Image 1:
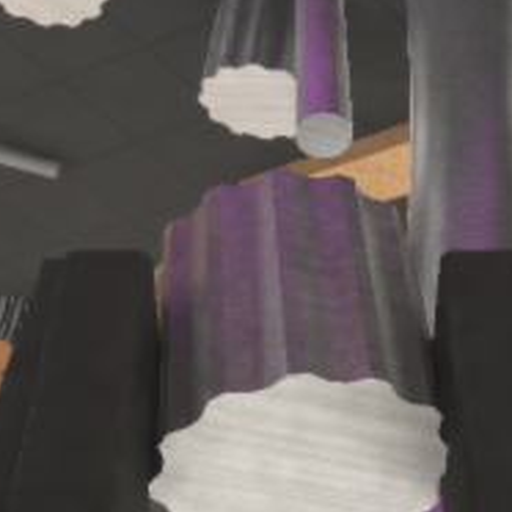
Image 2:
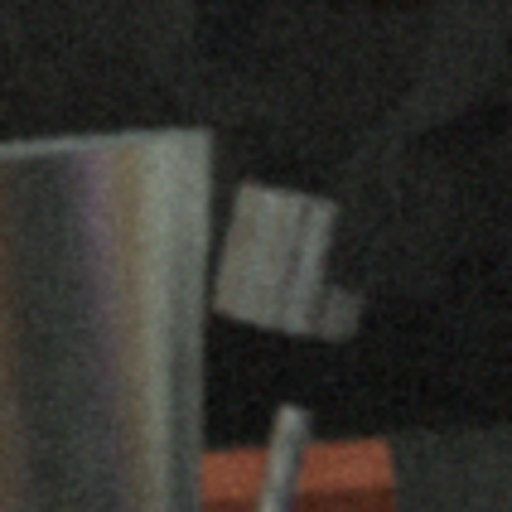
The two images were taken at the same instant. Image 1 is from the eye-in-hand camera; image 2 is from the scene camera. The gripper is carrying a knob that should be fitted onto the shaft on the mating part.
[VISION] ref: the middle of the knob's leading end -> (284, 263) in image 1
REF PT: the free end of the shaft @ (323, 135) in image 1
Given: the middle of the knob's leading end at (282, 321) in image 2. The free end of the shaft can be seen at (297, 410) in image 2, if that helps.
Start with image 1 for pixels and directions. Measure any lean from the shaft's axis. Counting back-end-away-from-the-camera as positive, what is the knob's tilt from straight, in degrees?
3 degrees
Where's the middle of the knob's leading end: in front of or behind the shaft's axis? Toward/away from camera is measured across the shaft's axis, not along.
behind
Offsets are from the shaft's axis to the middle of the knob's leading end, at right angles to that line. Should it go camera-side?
Yes.
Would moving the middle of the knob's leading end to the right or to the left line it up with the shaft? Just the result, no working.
right
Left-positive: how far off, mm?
4.2 mm
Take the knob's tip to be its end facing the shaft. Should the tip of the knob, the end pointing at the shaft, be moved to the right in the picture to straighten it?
Yes
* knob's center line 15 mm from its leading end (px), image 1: (297, 403)
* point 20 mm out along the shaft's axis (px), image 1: (328, 280)
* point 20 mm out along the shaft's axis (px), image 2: (321, 295)
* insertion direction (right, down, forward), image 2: [-0.21, 0.98, 0.00]
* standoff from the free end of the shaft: 14.3 mm
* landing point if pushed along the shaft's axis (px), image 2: (264, 403)
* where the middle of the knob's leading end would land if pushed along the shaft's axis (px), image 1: (285, 163)
